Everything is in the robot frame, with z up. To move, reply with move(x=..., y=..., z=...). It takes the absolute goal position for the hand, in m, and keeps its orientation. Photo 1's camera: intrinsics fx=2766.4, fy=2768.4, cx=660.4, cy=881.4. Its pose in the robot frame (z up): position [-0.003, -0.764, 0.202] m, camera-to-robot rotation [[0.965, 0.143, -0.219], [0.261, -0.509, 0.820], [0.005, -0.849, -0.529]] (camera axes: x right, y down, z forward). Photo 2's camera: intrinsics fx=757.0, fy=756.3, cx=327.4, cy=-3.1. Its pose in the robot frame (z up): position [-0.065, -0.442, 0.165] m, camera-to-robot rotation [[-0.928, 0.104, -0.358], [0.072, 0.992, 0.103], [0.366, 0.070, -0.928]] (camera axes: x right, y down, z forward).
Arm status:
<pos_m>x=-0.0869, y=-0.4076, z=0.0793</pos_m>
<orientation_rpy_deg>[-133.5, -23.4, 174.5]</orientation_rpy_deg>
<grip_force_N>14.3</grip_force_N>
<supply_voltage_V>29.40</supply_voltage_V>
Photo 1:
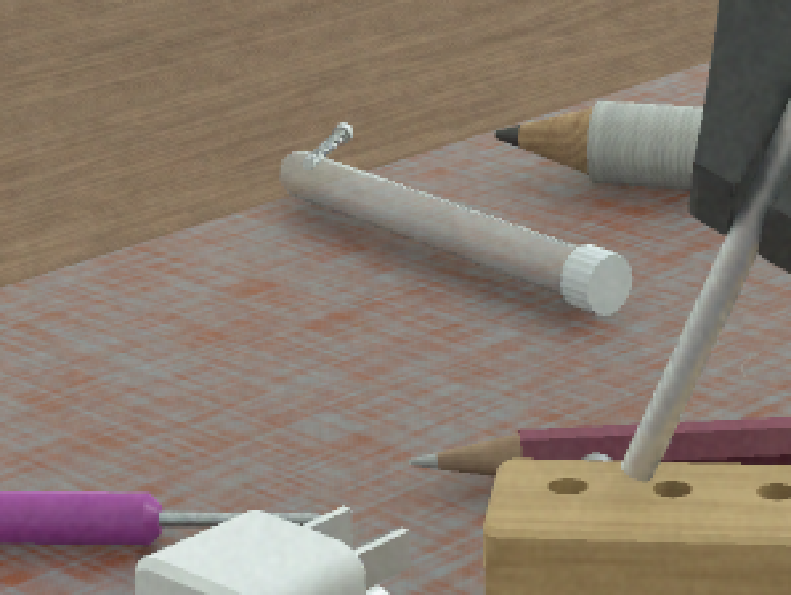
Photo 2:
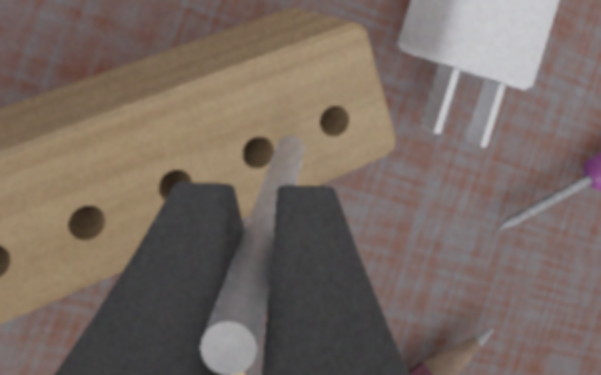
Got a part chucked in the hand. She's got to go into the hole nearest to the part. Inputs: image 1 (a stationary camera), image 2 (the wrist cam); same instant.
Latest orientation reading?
[-133.5, -23.4, 174.5]
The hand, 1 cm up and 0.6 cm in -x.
move(x=-0.0929, y=-0.4076, z=0.0893)
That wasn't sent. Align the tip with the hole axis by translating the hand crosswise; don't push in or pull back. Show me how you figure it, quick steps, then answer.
Now at x=-0.0869, y=-0.4076, z=0.0793
Move by x=0.0053, y=0.0003, z=0.0000
x: -0.0869 + 0.0053 = -0.0816
y: -0.4076 + 0.0003 = -0.4073
z: 0.0793 + 0.0000 = 0.0793
So: move(x=-0.0816, y=-0.4073, z=0.0793)
